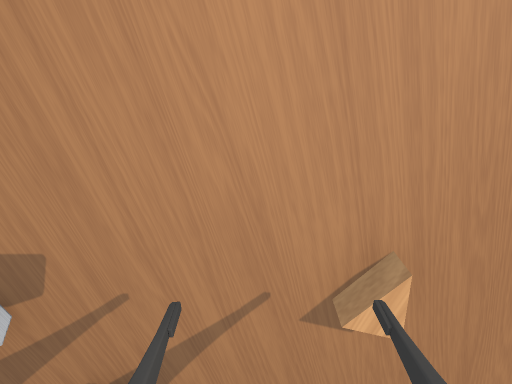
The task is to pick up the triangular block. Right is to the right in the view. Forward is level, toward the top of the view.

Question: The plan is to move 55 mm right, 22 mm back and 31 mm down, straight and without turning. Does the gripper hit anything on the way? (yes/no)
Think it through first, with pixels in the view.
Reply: Path of the gripper's tip: (277, 304) to (363, 290)
Height above the table: 48 mm to 16 mm
Nothing is in the way.
Answer: no

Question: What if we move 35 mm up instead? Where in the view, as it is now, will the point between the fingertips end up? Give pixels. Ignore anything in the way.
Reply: (284, 382)

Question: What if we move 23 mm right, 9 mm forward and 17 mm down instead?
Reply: (319, 264)

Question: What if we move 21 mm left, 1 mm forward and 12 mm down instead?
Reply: (234, 284)

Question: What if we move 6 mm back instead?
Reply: (276, 313)

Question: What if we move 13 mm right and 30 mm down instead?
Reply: (295, 262)

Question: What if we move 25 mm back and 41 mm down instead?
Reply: (270, 283)

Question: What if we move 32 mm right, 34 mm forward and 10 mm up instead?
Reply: (366, 256)
